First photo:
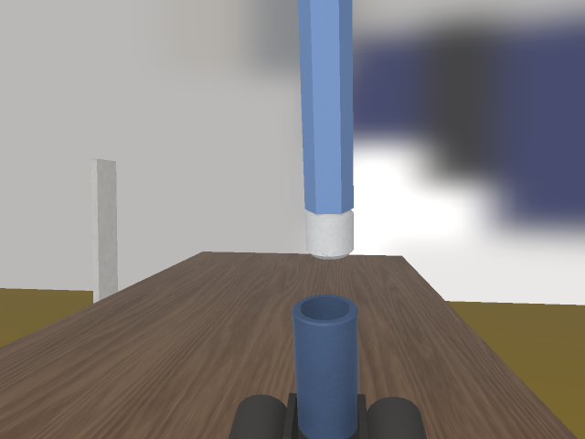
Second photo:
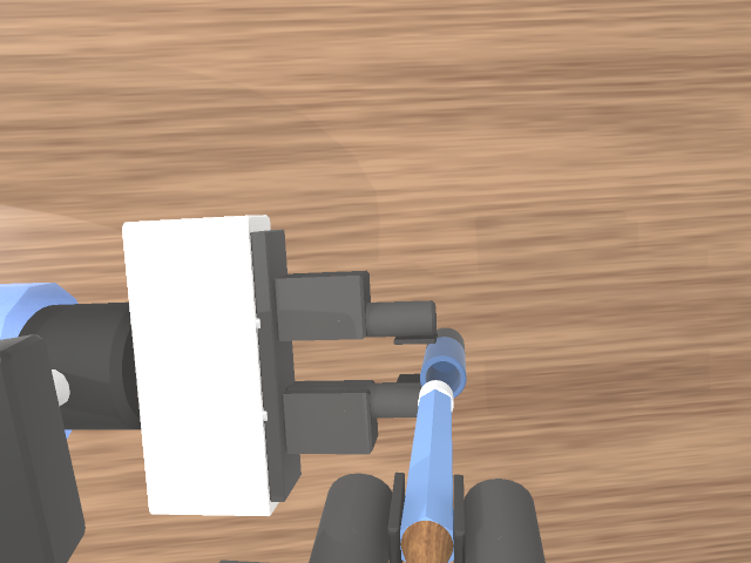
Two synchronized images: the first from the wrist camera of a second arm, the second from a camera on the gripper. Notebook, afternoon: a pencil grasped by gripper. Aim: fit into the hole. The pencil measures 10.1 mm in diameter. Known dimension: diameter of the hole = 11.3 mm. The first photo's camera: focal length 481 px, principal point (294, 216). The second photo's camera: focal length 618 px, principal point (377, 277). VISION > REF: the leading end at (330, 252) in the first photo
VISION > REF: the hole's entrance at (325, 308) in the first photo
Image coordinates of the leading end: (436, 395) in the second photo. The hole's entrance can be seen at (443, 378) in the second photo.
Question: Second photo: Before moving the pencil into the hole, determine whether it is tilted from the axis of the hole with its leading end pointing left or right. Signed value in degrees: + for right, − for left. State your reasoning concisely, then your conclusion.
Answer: Leading end at (436, 395)
50 mm back along its center line: (432, 463)
If it were straight, that would be at (428, 463)
The difference has a component of 3.3 px right
At about 4.58 px/mm, that's 3.3 / 4.58 = 0.7 mm
Its rear end leans asin(0.7 / 50) = 1° that way, so its leading end points left
Final answer: -1

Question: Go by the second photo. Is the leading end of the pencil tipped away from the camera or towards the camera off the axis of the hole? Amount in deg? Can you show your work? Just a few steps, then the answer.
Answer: If it were straight, the pencil would be seen about 17° from end-on
It's seen about 17° from end-on
Its rear end leans 17 - 17 = 0°
Final answer: 0 degrees

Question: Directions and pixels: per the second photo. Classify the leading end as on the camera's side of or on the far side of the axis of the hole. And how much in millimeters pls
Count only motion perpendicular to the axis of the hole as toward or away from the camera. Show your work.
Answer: The second photo: leading end at (436, 395), hole at (443, 378)
The first photo: leading end at (330, 252), hole at (325, 308)
Let g be the gap along the axis, d the offset away from the second photo's camera, and s the offset to the right in the second photo
s ≈ -1.6 mm
In the second photo it looks 5.3 mm out along the axis: 0.27 g + 0.96 d + 0.01 s = 5.3
In the first photo it looks 11.5 mm out along the axis: 0.89 g - 0.08 d + 0.45 s = 11.5
Solving: g = 13.9 mm, d = 1.6 mm
Final answer: 1.6 mm to the far side
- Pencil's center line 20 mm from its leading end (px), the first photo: (328, 159)
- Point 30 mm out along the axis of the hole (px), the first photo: (321, 176)
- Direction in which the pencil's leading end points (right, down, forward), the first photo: [0.04, 0.96, 0.26]
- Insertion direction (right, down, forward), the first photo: [0.04, 0.96, 0.28]
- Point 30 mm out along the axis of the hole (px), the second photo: (440, 408)
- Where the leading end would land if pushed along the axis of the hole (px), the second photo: (437, 382)
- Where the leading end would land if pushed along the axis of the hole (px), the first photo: (331, 311)
